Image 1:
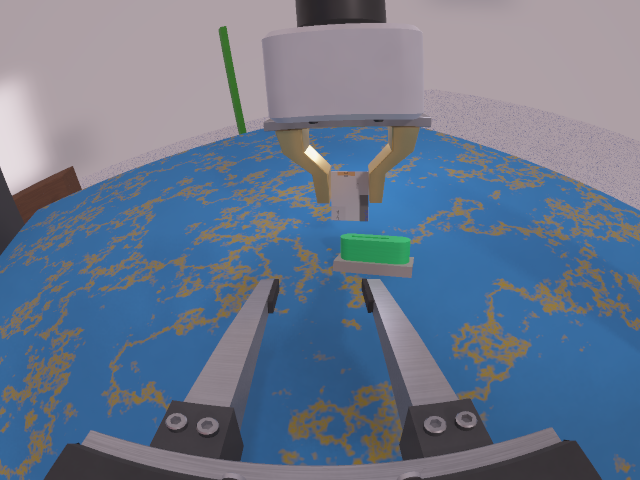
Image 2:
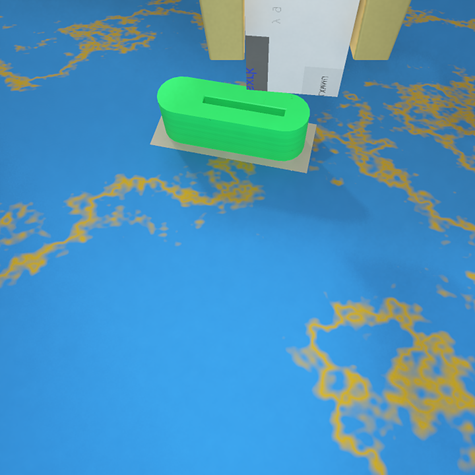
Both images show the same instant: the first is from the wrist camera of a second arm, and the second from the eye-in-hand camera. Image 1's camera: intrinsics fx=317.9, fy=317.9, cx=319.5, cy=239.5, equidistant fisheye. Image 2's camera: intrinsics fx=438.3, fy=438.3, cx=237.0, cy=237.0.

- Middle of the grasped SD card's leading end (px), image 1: (349, 220)
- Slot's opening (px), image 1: (369, 237)
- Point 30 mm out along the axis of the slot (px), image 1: (370, 191)
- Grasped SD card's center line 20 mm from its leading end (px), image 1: (349, 190)
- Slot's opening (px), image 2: (243, 105)
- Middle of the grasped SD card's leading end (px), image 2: (291, 90)
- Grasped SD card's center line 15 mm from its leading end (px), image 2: (296, 43)
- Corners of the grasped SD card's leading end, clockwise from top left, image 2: (247, 84), (337, 91), (337, 97), (246, 90)
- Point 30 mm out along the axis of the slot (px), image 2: (242, 14)
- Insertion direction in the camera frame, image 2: [0.03, 0.43, 0.90]
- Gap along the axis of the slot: 10.2 mm
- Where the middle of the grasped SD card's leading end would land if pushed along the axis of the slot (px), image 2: (288, 116)
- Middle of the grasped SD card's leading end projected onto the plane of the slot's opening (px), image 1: (349, 235)
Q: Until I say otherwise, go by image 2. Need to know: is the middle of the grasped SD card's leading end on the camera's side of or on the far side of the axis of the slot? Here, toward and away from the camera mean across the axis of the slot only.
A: Camera's side
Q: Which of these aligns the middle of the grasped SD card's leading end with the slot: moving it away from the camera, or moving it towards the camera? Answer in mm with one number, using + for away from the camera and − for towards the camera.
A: 3.6
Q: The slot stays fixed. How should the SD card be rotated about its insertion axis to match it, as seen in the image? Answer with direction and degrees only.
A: clockwise 5 degrees
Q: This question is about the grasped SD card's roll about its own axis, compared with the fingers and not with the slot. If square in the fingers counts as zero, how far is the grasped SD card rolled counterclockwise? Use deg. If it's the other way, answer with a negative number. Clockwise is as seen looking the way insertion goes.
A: -7
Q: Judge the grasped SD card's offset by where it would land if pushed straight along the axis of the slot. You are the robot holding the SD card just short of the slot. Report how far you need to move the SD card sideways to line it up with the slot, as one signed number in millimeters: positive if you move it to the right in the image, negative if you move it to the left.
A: -13.2 mm
